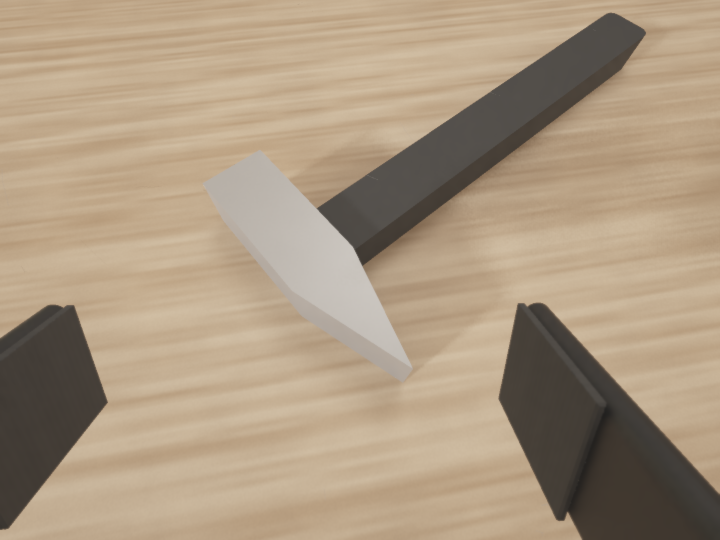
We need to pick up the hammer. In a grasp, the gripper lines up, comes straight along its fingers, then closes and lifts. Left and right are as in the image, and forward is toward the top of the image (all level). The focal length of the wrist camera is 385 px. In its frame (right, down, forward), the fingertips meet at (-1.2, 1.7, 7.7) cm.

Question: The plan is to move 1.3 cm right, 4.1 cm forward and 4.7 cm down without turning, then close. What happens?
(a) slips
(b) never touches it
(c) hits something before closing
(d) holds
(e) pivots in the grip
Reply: d
